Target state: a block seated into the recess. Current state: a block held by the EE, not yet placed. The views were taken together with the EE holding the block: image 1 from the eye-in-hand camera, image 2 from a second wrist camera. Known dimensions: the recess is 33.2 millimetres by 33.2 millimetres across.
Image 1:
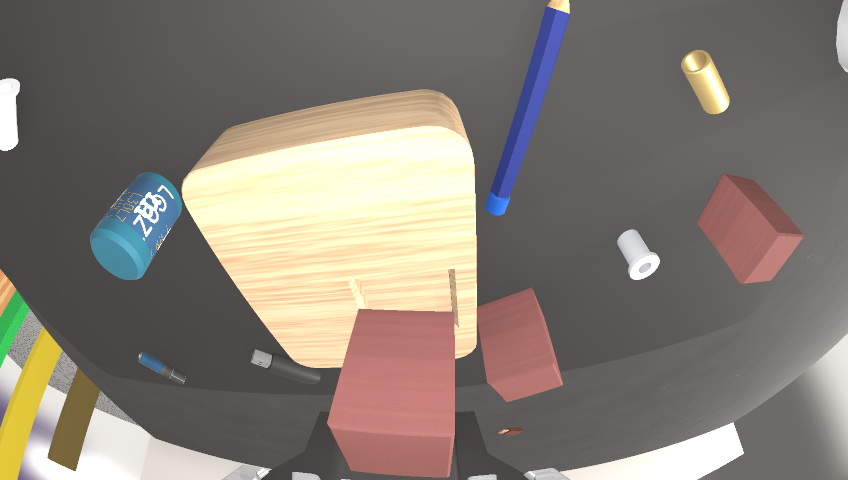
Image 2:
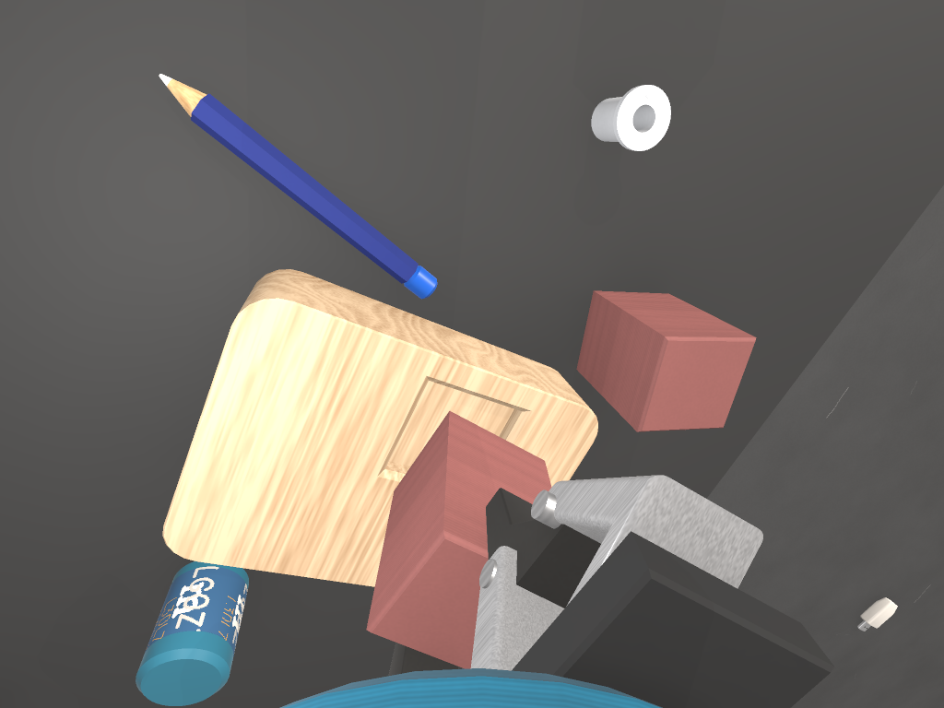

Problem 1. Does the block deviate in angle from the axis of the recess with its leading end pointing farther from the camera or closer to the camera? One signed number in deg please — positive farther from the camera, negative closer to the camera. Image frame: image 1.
+11

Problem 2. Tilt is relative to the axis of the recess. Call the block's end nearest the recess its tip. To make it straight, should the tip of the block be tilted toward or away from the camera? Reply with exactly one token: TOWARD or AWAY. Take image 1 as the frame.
TOWARD

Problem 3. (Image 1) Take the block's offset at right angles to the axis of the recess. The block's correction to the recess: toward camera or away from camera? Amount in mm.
Toward camera, 1 mm.

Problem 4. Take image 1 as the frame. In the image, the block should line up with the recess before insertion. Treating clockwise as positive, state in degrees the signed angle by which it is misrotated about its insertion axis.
+5°

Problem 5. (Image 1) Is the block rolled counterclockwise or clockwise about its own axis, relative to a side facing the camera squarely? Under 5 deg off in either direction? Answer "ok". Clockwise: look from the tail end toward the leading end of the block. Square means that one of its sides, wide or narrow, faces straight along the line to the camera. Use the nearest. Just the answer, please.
counterclockwise

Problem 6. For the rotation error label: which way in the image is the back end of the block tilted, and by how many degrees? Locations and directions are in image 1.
Left, 6°

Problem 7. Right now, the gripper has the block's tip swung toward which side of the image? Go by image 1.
Right
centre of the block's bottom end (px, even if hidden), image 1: [408, 340]
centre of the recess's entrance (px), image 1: [407, 306]
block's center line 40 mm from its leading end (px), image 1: [396, 442]
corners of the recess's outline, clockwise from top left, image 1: [354, 283], [449, 273], [453, 326], [374, 333]
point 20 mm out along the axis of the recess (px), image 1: [409, 353]
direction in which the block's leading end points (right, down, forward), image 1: [0.06, -0.52, 0.85]
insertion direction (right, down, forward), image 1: [-0.04, -0.67, 0.74]
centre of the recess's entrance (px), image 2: [455, 443]
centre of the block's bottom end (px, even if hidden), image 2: [468, 473]
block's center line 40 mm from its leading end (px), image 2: [470, 593]
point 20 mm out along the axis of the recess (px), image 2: [470, 485]
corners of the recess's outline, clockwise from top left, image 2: [429, 383], [524, 414], [477, 495], [385, 473]
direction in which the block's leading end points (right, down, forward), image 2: [-0.02, -0.40, 0.92]
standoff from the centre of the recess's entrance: 14 mm
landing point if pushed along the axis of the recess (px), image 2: [458, 445]
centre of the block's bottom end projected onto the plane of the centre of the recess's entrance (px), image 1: [407, 308]

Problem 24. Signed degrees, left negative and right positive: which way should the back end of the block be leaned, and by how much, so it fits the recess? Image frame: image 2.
+12°

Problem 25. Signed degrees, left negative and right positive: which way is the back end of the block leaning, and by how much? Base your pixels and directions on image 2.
-12°
